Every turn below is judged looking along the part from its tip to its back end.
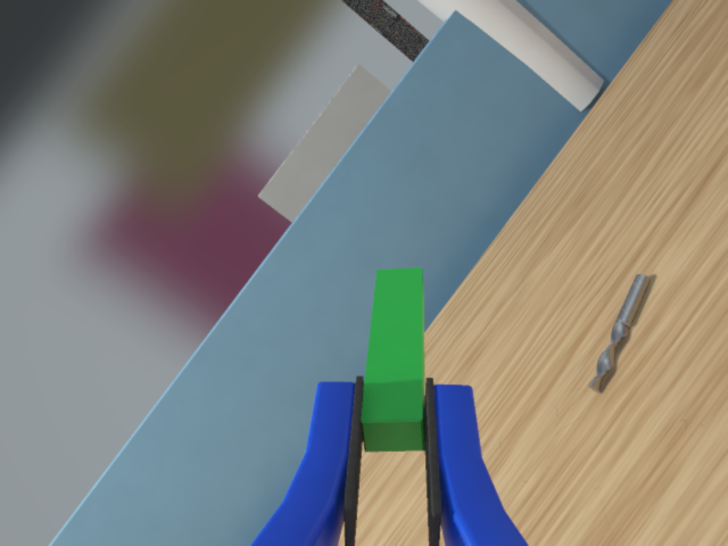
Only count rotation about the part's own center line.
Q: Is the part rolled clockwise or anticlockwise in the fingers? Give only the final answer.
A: clockwise
